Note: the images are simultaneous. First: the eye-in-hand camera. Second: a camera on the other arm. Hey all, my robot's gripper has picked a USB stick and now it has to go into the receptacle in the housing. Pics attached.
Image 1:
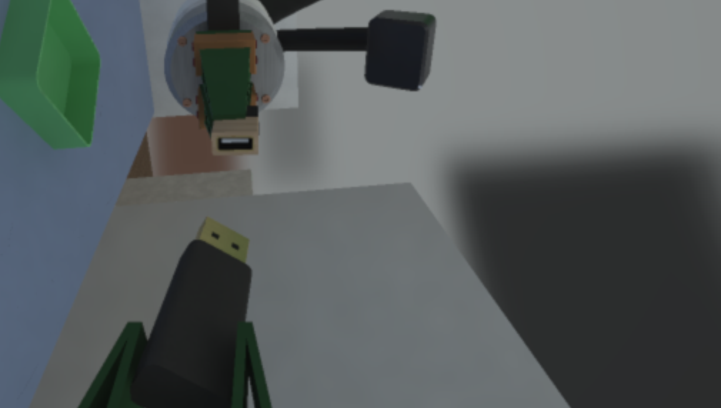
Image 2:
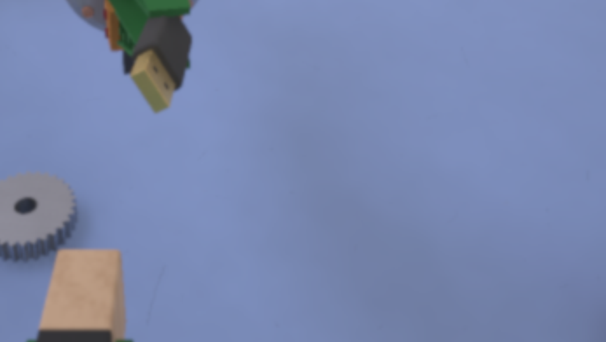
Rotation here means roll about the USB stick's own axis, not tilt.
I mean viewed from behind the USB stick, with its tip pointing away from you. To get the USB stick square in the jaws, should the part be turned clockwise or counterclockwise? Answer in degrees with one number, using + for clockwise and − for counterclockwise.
-30.8
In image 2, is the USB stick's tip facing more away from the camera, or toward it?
toward
